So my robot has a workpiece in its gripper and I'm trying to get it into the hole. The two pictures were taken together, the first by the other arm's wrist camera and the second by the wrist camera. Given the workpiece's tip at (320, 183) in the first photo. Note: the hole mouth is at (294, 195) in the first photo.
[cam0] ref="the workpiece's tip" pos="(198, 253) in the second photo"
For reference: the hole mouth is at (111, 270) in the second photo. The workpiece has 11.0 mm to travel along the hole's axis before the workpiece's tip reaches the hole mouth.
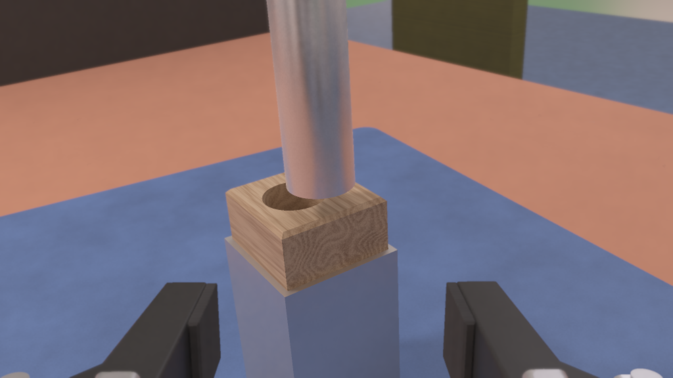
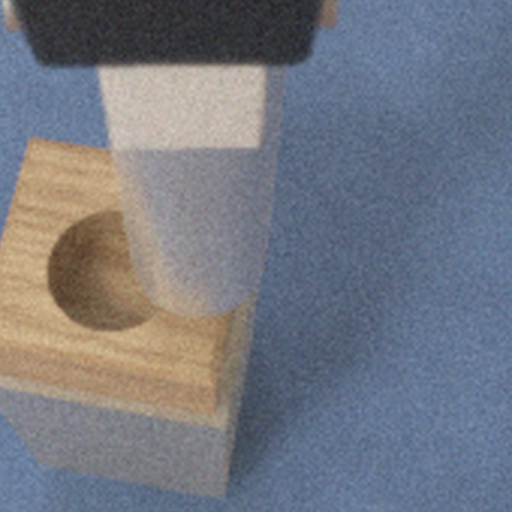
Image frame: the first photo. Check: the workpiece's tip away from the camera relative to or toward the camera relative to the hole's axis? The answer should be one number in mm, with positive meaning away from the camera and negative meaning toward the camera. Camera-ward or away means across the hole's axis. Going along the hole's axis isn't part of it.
-14
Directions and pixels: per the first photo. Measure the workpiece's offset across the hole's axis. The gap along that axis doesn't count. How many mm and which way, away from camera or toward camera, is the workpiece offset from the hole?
14 mm toward the camera.
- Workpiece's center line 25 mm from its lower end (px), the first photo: (315, 119)
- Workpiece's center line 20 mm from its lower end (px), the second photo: (197, 209)
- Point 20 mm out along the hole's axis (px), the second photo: (101, 230)
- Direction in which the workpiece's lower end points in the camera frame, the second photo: [-0.02, 0.41, 0.91]
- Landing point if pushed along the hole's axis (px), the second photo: (199, 274)
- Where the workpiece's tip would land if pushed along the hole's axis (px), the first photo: (322, 209)
